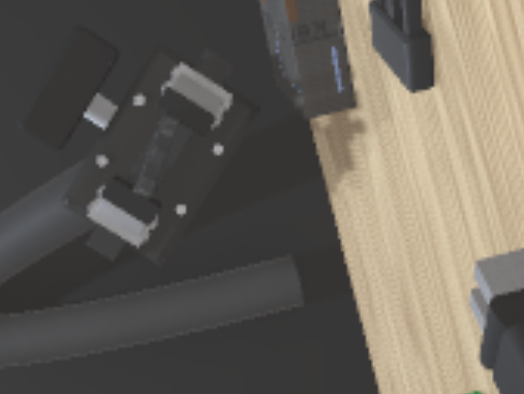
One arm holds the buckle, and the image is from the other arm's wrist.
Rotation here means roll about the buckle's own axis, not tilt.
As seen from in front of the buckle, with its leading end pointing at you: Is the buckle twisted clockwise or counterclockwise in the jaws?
counterclockwise
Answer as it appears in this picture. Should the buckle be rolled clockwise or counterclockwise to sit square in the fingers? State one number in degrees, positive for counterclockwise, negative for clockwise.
-11
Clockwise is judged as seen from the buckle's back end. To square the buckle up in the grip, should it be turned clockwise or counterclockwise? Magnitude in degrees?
11° counterclockwise
